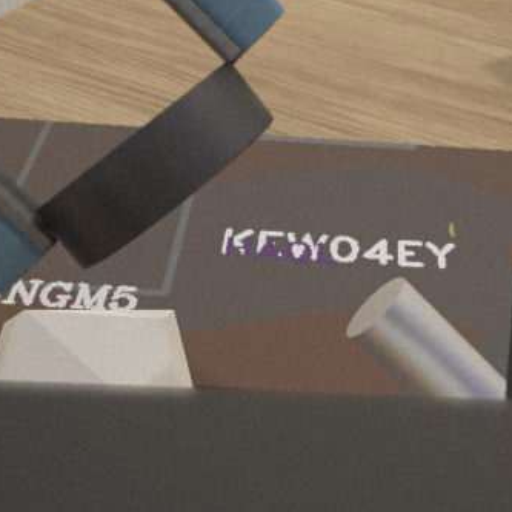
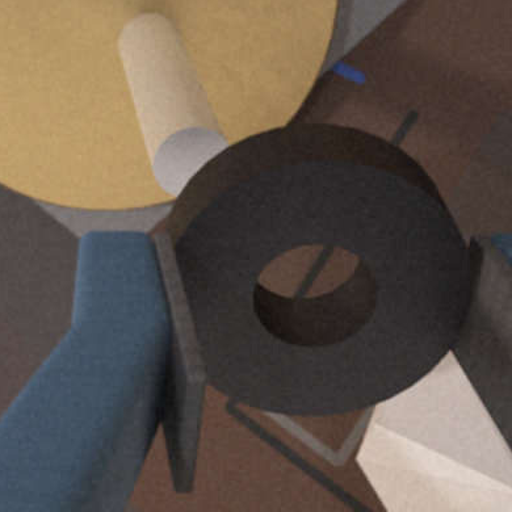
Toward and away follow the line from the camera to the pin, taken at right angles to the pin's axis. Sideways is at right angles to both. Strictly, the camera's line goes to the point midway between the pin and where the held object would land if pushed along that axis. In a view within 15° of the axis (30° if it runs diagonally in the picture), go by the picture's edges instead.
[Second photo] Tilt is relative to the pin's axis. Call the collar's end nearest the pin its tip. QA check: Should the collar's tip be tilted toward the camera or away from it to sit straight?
The tip should be tilted 3.5° toward the camera.

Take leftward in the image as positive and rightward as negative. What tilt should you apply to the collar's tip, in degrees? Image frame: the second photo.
6.2°

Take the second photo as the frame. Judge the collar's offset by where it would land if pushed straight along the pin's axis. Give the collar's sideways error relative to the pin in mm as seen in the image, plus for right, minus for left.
+9.6 mm

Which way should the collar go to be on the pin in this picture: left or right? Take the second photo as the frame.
left
